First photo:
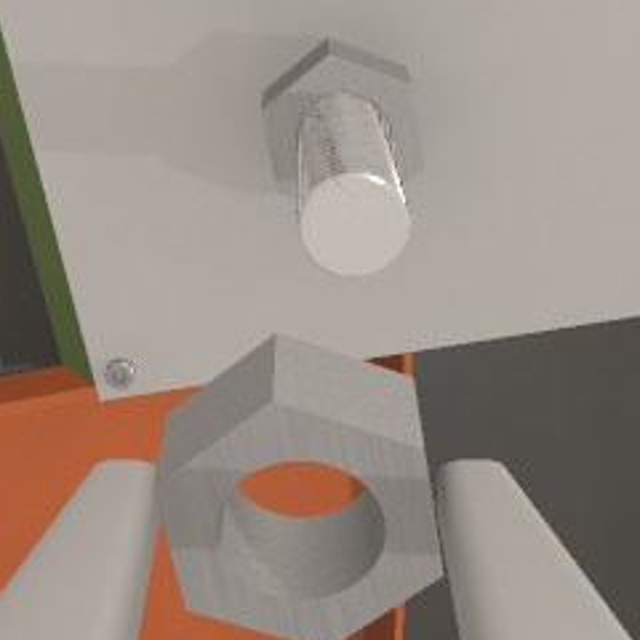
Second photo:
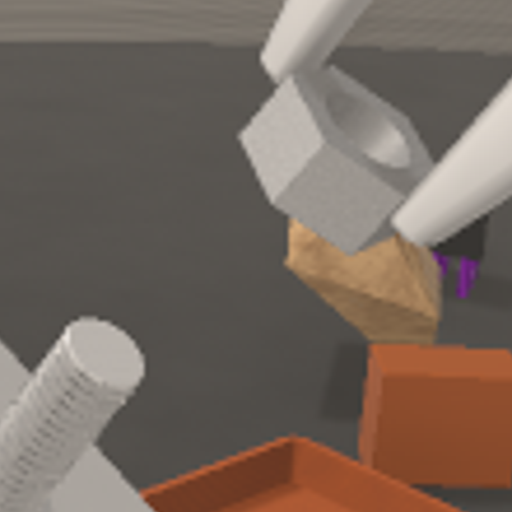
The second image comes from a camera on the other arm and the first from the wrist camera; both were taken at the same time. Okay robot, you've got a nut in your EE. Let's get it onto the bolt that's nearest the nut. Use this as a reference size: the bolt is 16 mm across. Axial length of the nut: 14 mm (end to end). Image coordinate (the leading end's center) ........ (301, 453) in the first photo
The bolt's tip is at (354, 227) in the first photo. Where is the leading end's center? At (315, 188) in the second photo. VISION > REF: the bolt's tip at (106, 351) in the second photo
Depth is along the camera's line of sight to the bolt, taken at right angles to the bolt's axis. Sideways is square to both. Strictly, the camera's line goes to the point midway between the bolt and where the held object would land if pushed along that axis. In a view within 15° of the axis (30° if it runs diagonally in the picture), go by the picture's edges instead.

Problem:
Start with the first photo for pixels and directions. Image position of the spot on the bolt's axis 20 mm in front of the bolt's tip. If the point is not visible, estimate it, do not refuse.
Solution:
(360, 282)
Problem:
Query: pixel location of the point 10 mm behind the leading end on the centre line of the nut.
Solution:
(301, 510)
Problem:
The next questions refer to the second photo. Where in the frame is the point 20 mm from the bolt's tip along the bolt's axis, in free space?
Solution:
(166, 273)
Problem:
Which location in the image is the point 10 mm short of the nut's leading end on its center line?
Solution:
(354, 144)
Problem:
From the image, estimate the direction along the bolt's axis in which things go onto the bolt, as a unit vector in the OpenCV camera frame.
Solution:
[-0.51, 0.55, 0.66]
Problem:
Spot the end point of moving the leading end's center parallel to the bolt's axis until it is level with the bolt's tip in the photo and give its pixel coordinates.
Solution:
(163, 375)
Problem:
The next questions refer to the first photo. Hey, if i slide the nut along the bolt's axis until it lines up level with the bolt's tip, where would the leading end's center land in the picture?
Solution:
(301, 284)
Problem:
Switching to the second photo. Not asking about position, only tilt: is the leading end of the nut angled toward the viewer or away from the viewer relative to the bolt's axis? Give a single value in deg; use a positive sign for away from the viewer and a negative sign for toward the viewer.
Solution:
-3
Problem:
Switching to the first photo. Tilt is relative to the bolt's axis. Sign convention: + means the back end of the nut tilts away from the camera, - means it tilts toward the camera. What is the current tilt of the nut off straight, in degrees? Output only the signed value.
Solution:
+3
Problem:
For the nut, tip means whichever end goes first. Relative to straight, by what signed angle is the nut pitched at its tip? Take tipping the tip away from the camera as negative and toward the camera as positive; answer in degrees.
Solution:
+3°
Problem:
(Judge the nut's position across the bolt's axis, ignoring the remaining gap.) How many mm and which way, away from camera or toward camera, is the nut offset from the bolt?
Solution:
8.0 mm away from the camera.
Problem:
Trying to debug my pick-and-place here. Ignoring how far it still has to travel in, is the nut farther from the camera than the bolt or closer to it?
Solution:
Farther
